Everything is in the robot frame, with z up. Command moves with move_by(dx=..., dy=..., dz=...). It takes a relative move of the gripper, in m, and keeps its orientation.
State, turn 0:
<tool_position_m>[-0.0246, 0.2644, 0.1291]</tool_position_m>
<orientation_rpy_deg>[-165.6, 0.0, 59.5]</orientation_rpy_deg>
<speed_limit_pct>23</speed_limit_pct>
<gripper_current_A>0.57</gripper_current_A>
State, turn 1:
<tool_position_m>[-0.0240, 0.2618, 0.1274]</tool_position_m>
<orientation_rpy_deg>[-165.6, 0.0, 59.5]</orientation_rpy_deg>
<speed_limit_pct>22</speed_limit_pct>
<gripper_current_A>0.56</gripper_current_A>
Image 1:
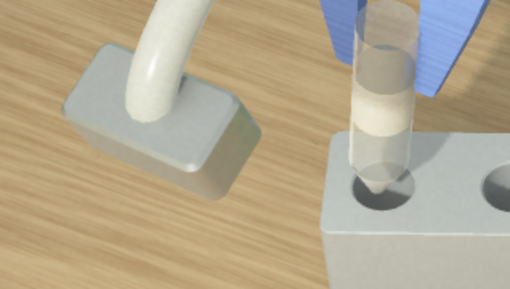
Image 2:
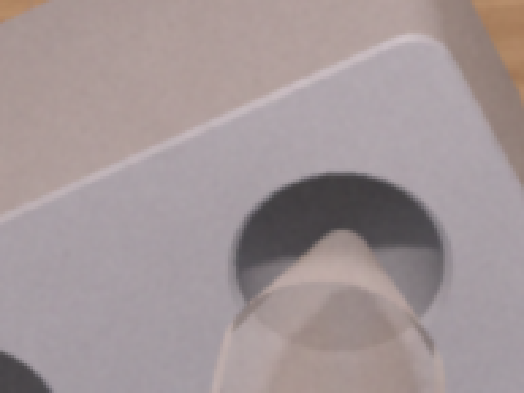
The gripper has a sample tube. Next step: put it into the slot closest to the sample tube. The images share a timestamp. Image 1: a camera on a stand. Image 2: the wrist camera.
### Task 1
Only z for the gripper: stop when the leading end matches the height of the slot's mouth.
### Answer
move_by(dx=0.0000, dy=0.0000, dz=-0.0026)
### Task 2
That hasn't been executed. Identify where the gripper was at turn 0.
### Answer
[-0.0246, 0.2644, 0.1291]
